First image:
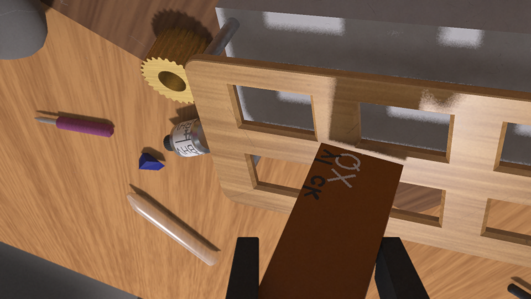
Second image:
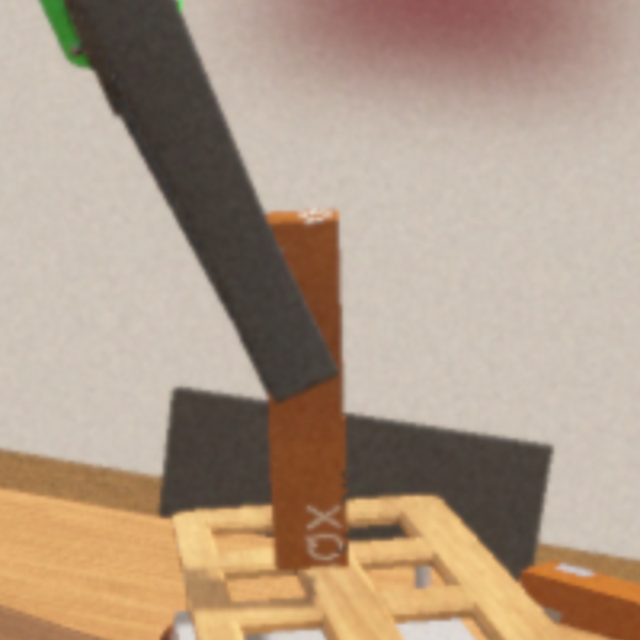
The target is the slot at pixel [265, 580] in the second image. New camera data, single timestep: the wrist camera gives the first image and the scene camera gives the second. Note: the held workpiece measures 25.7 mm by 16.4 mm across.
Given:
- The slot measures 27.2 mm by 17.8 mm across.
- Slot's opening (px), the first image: [401, 132]
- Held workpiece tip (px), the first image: [359, 168]
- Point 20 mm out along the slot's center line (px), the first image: [386, 180]
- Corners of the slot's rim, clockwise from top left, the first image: [356, 104], [449, 117], [445, 160], [358, 145]
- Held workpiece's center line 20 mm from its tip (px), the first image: [341, 218]
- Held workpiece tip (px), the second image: [312, 553]
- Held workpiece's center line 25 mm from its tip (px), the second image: [308, 446]
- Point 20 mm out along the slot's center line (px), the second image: [261, 498]
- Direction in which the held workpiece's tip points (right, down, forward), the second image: [0.06, 0.97, 0.24]
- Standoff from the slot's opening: 8.8 mm
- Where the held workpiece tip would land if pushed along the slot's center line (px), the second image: [314, 590]
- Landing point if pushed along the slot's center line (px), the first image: [366, 149]

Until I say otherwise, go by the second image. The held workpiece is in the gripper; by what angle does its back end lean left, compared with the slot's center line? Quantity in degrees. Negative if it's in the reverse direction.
0

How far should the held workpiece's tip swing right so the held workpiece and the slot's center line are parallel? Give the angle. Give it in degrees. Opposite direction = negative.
0

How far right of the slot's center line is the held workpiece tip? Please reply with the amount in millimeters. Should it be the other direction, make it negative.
11.1

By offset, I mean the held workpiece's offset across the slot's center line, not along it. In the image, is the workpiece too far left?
No

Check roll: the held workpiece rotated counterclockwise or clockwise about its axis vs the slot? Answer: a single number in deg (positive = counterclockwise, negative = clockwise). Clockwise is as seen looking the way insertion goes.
-9

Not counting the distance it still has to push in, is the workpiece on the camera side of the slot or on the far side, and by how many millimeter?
On the camera side, 9.9 mm.

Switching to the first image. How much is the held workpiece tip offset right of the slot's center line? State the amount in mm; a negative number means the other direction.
-8.6

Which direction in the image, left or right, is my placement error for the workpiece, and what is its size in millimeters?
Left, 8.6 mm
